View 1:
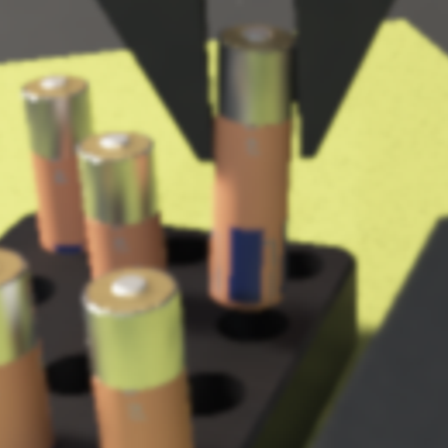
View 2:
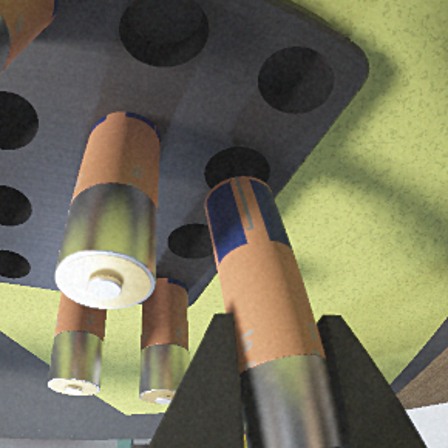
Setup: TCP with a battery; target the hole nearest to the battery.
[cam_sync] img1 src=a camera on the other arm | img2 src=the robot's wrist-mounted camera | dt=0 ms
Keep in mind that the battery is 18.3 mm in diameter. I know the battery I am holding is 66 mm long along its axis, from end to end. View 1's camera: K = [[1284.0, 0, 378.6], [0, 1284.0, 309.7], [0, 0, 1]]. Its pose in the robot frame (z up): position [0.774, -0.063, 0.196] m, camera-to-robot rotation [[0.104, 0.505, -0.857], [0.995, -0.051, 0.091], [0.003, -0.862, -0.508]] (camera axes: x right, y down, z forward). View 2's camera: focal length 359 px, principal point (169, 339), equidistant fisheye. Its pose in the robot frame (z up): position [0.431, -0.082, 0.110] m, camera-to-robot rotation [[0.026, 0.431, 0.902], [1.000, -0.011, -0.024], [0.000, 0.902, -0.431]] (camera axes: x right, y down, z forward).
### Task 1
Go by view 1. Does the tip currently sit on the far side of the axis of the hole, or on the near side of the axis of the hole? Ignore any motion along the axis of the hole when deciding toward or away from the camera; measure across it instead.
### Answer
Near side
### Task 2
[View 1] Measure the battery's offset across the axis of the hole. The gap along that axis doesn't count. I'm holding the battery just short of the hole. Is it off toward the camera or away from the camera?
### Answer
It's off toward the camera.
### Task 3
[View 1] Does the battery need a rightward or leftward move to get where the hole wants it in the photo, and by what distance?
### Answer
Rightward, 1 mm
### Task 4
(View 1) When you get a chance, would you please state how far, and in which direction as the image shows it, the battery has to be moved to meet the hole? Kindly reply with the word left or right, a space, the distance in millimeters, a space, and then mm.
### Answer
right 1 mm
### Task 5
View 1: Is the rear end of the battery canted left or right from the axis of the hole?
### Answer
Right
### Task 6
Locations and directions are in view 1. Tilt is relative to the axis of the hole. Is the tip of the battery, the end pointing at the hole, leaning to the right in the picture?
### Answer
No
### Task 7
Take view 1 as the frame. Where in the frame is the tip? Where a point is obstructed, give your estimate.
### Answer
(247, 291)
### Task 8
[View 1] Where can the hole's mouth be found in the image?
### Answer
(252, 323)
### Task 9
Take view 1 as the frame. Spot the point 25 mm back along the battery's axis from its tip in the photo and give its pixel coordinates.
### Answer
(251, 199)
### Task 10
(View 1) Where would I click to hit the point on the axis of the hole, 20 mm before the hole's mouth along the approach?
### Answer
(248, 254)
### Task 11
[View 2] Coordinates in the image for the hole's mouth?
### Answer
(237, 173)
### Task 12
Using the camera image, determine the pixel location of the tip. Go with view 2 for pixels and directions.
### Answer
(238, 201)
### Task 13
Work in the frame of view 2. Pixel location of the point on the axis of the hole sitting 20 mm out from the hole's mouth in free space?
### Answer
(247, 223)
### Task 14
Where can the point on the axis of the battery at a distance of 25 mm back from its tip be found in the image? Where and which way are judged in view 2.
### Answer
(260, 277)
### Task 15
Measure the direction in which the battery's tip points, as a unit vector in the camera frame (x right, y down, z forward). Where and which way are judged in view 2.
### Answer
[-0.09, -0.90, 0.43]
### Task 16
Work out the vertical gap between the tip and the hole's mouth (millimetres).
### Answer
10 mm
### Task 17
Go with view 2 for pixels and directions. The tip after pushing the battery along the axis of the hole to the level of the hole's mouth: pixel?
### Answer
(234, 177)
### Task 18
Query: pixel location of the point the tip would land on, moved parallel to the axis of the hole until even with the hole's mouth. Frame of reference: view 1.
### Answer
(249, 327)
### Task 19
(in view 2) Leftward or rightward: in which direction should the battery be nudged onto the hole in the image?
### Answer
Rightward
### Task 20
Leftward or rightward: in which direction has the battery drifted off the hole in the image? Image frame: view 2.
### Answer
Leftward
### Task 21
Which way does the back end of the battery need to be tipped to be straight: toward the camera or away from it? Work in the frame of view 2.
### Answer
The back end needs to be tipped toward the camera.
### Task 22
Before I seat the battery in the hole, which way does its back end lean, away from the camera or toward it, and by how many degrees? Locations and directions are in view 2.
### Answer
Away from the camera, by 2 degrees.
